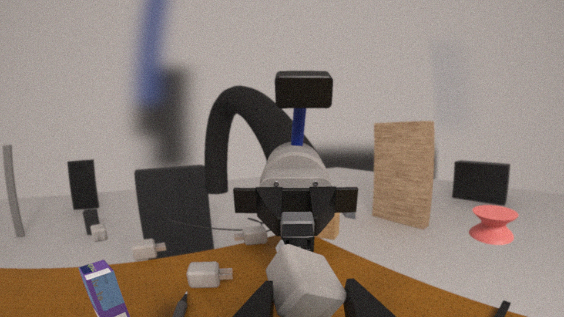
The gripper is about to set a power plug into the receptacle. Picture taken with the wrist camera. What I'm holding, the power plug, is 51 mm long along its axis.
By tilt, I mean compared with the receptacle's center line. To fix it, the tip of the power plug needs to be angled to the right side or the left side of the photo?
It needs to be angled to the right side.
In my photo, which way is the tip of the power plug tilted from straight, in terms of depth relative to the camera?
Toward the camera
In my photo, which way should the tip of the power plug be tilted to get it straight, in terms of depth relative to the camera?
Away from the camera
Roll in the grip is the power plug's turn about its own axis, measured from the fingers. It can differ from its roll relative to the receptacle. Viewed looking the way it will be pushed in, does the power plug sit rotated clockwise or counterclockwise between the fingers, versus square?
clockwise
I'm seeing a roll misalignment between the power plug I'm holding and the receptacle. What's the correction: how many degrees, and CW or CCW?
31.3° CCW
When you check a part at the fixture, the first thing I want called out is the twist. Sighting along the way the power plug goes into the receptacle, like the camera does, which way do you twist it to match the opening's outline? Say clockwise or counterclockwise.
counterclockwise
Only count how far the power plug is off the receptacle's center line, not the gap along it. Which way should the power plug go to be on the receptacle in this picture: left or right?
right
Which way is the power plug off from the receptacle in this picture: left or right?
left
